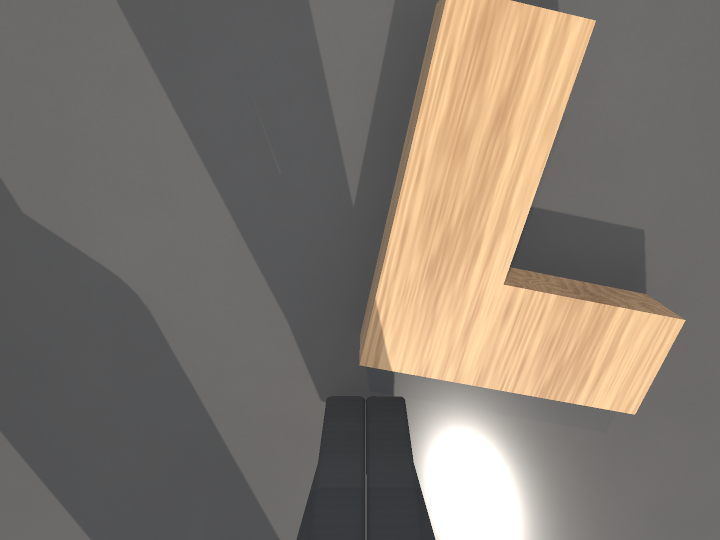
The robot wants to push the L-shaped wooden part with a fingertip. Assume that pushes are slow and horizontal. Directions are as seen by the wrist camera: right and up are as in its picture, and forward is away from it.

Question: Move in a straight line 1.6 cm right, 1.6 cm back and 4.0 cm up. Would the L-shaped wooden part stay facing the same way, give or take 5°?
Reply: No

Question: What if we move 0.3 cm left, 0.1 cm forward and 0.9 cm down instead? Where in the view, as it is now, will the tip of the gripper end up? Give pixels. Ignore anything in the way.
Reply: (355, 450)

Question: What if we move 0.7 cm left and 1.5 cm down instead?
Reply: (341, 475)

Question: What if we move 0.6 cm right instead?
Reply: (389, 419)
